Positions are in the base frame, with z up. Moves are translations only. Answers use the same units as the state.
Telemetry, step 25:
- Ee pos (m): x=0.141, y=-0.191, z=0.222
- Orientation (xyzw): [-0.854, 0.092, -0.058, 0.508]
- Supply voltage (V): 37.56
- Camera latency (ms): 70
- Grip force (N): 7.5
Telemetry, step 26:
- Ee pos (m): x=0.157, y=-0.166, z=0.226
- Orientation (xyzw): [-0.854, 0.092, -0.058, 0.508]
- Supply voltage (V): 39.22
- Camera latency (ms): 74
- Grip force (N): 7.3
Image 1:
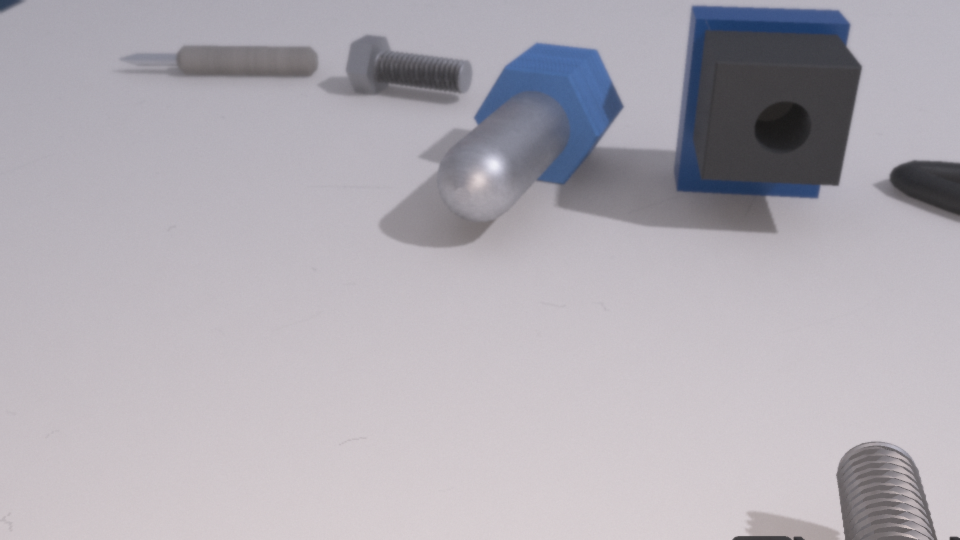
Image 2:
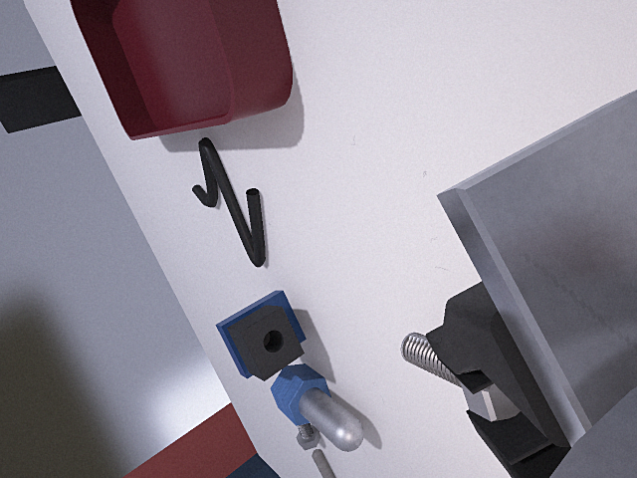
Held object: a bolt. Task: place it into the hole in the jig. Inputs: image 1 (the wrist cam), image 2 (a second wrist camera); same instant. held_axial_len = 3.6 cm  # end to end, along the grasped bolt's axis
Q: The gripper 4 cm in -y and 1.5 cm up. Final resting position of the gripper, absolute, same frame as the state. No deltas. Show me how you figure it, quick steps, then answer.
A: Now at x=0.157, y=-0.166, z=0.226
Move by x=0.000, y=-0.040, z=0.015
x: 0.157 + 0.000 = 0.157
y: -0.166 - 0.040 = -0.206
z: 0.226 + 0.015 = 0.241
So: x=0.157, y=-0.206, z=0.241
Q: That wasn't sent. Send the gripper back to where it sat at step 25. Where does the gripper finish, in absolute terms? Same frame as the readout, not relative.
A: x=0.141, y=-0.191, z=0.222
